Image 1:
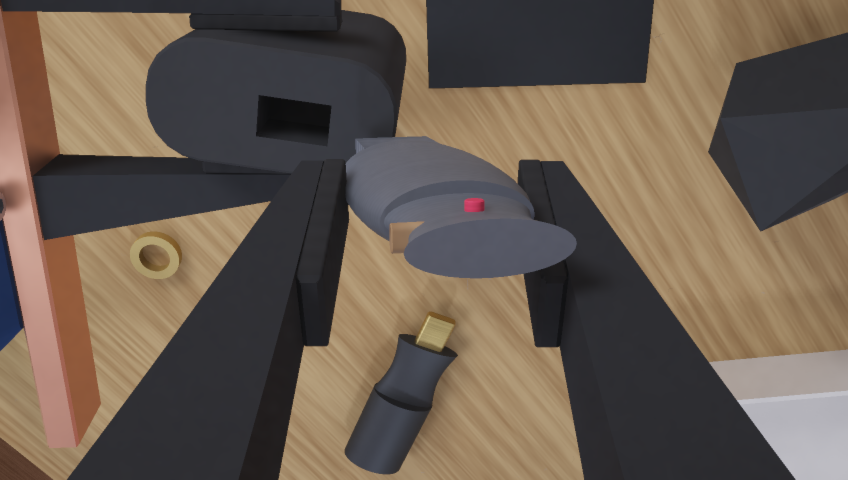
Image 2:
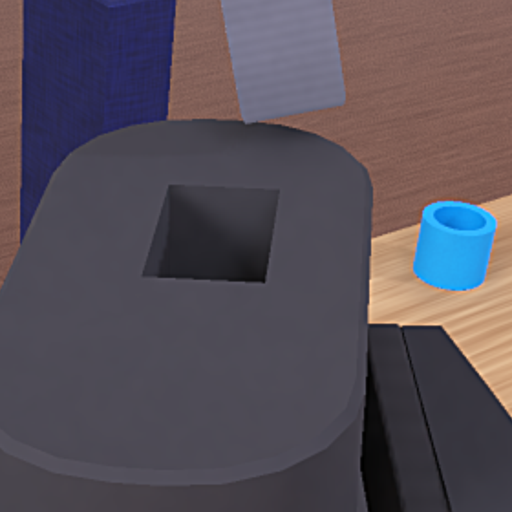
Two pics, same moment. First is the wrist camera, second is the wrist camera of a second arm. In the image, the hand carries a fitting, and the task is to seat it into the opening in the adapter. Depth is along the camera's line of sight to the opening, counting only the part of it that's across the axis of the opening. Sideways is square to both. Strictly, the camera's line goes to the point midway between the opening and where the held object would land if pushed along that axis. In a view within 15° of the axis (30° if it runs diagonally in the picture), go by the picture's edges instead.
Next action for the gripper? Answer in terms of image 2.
Swing the fitting's back end 11 degrees right and 10 degrees towards the camera, pivoting on its tip. Roll it 8 degrees clockwise, as seen from its back end. Shift the fitting 4.2 mm left and 15.1 mm towards the camera. Then slide it straight in.
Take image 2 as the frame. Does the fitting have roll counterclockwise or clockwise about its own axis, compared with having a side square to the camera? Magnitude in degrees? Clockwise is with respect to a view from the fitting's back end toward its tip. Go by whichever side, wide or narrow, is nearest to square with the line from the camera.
2 degrees counterclockwise
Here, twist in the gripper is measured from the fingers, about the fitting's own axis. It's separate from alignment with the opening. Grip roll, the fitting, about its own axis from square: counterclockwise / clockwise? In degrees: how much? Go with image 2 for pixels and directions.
1 degree counterclockwise
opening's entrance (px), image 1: [293, 121]
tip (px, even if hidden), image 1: [391, 157]
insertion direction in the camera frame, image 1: [0.01, -0.39, 0.92]
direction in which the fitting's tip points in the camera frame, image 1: [-0.17, -0.22, 0.96]
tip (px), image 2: [288, 96]
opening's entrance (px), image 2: [214, 230]
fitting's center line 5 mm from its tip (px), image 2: [275, 16]
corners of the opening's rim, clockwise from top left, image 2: [168, 184], [279, 189], [265, 283], [141, 276]
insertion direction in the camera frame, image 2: [0.01, 0.82, 0.57]
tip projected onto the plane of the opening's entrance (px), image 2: [287, 120]
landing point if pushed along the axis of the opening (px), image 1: [391, 154]
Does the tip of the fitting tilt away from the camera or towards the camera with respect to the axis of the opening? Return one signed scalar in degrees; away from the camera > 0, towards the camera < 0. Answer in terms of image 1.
13
